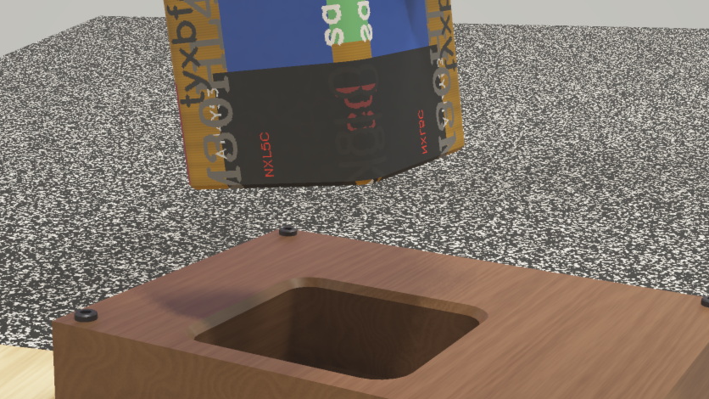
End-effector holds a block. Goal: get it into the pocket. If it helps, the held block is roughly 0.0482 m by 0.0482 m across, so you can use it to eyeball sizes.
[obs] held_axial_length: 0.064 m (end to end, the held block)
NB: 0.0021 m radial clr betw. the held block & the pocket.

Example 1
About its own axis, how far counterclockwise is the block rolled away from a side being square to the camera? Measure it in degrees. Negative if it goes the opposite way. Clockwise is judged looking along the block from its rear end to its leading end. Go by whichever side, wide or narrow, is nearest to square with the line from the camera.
-32

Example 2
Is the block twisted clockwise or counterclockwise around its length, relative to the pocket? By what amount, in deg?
Clockwise, 1°

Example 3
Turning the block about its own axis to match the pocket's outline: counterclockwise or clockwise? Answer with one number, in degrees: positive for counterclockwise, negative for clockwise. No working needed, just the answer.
1

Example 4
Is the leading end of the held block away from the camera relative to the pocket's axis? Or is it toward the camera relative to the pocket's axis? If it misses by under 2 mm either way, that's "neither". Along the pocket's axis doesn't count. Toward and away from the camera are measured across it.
neither

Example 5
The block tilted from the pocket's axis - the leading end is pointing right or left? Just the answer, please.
Right

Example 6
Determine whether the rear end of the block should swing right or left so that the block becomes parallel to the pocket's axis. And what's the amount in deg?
Right, 8°

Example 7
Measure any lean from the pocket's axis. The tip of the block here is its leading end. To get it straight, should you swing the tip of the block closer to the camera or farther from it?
farther

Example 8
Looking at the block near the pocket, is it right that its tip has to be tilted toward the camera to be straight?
No

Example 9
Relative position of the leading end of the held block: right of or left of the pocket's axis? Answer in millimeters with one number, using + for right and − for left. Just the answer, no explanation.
-3.0

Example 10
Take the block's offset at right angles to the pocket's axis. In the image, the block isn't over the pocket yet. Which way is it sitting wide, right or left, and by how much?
Left, 3.0 mm
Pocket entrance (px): [340, 322]
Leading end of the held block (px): [330, 168]
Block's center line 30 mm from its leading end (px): [314, 35]
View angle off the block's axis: 82°
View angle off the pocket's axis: 71°
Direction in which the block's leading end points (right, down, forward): [0.12, 0.98, 0.18]
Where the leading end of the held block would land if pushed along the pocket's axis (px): [327, 320]
